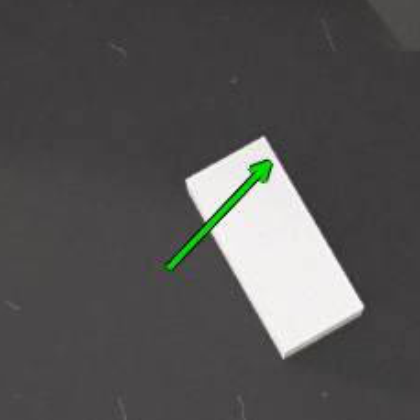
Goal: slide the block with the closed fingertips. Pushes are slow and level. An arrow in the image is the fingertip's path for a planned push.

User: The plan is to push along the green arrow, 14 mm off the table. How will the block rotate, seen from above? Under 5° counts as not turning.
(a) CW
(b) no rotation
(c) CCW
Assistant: a
